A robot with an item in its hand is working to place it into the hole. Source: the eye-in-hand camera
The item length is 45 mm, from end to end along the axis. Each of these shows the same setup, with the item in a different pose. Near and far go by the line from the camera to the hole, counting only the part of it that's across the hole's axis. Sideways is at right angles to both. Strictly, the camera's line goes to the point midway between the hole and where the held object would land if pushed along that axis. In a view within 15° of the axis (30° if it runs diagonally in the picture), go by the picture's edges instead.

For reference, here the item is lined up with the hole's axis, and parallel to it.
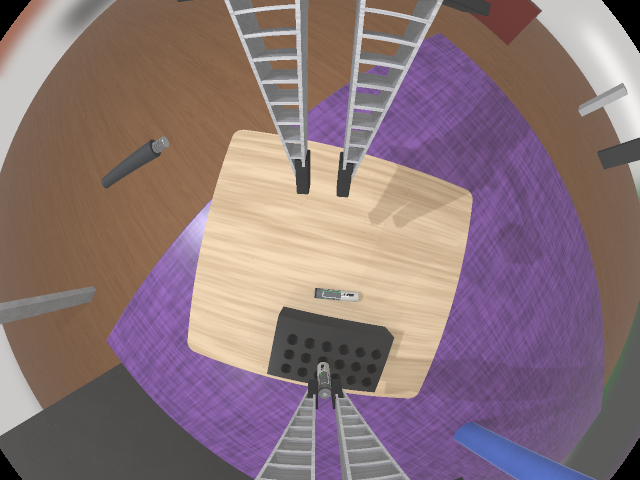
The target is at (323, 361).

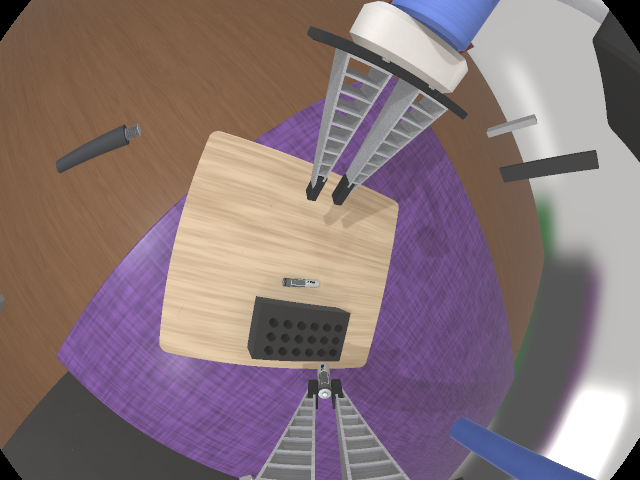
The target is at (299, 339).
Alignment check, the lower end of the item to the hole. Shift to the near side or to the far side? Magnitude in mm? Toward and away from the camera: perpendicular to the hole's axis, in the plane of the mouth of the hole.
4 mm to the near side
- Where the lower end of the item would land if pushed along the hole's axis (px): (299, 343)

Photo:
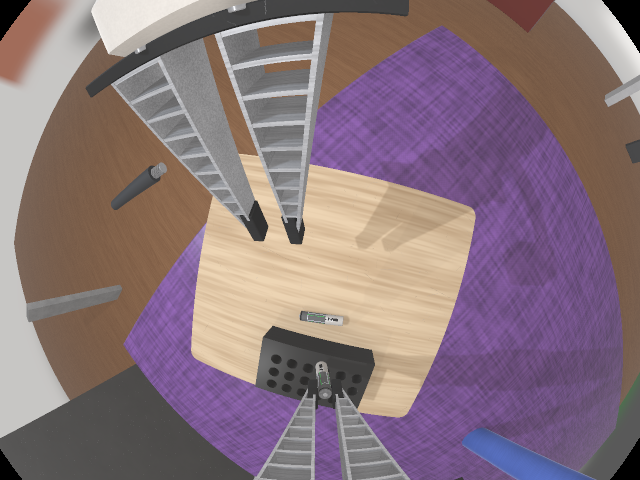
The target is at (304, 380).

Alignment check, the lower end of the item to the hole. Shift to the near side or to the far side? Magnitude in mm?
30 mm to the far side

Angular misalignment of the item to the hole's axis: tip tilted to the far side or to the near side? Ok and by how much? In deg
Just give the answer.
2.8 deg to the far side
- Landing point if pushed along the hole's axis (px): (322, 360)

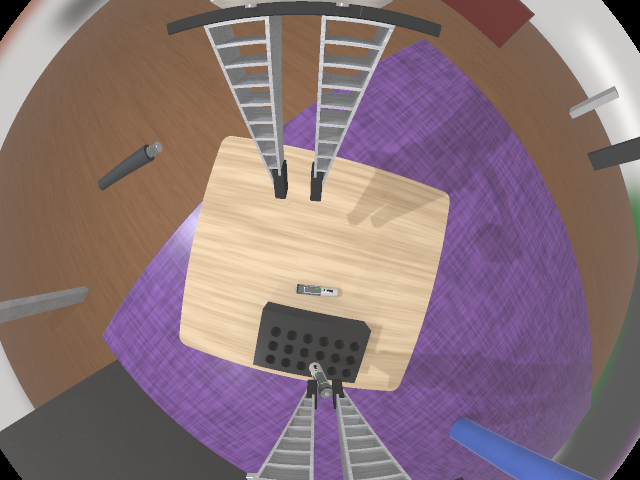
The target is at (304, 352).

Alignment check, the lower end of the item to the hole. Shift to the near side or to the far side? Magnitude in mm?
1 mm to the near side

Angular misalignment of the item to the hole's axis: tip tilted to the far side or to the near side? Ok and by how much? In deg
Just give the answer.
0.1 deg to the far side
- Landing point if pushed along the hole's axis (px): (313, 353)

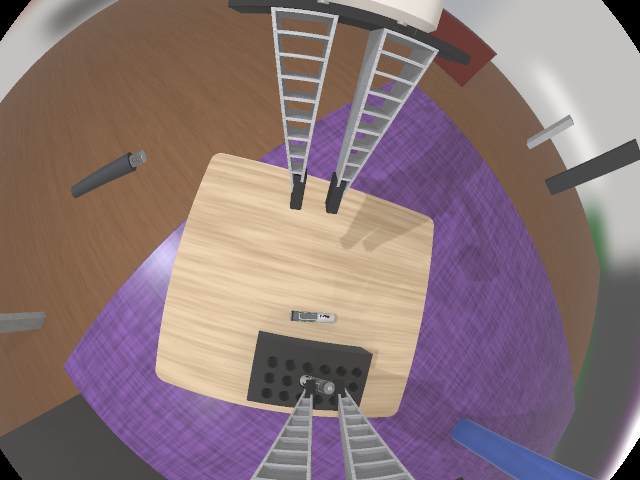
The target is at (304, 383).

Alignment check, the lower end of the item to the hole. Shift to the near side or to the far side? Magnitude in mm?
5 mm to the far side

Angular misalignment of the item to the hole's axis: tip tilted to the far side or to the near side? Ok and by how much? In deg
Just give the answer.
7.1 deg to the far side
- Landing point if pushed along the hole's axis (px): (304, 378)

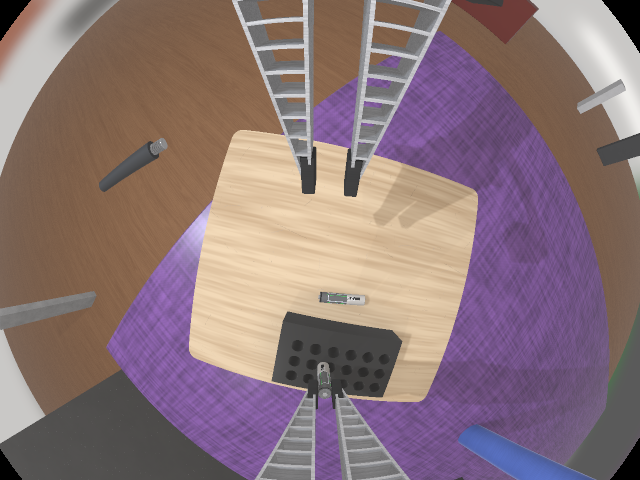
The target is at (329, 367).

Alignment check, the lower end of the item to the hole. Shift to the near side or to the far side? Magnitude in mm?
2 mm to the far side

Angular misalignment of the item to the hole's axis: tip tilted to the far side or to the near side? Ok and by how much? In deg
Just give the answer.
0.6 deg to the near side
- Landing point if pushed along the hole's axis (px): (323, 365)
